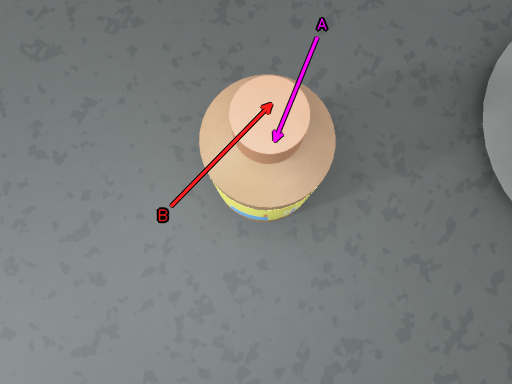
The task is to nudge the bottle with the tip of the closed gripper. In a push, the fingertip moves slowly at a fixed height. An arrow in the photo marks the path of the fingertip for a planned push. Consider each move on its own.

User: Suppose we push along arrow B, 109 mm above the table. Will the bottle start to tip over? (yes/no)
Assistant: yes

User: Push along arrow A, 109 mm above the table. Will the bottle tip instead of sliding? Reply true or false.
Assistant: true
